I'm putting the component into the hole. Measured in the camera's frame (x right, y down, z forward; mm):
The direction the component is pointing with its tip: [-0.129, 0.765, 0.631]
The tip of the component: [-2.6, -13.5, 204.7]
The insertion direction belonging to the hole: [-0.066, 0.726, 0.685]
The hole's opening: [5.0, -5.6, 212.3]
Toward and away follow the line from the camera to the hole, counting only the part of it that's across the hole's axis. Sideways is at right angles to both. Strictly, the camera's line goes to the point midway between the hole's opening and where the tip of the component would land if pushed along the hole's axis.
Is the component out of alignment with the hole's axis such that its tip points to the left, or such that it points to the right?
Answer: Left

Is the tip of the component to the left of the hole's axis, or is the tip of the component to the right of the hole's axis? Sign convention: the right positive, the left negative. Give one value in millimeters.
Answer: -8.3

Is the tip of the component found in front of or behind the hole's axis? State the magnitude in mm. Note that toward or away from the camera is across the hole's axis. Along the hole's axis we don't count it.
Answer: 0.6 mm in front

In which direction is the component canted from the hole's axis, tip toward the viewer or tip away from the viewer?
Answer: Toward
